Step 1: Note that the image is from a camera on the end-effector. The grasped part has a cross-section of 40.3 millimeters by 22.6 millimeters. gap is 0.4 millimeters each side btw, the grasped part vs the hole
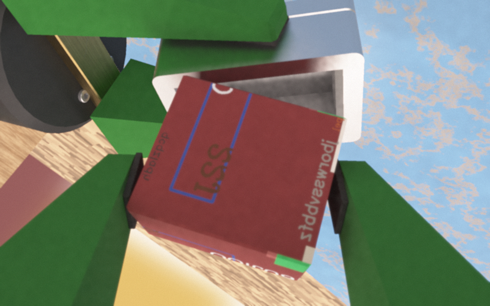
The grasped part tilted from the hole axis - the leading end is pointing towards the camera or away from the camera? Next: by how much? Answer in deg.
Towards, 10 degrees

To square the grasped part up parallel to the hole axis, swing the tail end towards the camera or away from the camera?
Towards

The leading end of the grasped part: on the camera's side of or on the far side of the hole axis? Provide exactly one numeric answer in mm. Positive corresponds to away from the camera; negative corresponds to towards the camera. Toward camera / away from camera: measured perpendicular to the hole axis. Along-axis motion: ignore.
-8.7

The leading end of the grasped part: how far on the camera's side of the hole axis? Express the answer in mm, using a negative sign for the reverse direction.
8.7

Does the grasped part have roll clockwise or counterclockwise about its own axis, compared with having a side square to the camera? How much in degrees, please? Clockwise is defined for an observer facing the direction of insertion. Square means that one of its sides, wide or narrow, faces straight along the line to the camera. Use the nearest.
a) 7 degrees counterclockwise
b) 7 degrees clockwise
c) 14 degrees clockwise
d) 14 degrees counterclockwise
a

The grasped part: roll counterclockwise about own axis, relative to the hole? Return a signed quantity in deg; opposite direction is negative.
-13

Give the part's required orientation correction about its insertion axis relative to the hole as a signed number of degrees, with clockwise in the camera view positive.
-13°

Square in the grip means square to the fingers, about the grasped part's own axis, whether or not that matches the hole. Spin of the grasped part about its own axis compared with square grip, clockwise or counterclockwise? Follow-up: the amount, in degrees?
Counterclockwise, 2 degrees
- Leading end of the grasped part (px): [262, 117]
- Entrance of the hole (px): [263, 111]
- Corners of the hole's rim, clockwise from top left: [183, 92], [335, 75], [337, 129], [205, 141]
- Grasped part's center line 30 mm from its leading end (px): [226, 225]
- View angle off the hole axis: 51 degrees
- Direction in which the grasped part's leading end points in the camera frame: [0.30, -0.88, 0.38]
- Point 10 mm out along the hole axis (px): [263, 140]
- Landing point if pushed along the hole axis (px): [262, 91]
